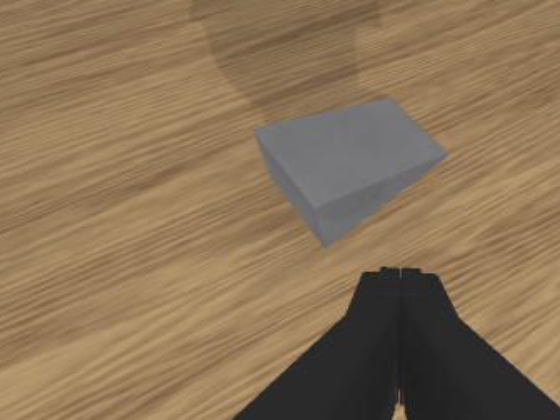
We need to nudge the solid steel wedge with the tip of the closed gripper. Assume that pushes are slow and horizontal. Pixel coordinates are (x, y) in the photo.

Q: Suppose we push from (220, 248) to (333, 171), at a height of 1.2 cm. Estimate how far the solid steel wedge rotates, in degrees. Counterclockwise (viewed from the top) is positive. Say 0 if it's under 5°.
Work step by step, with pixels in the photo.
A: In the photo, it goes mostly right.
The center of mass is at (341, 164).
The push's line passes through the center of mass.
Pushing right, through the center of mass, slides it with almost no turn.
Answer: 0
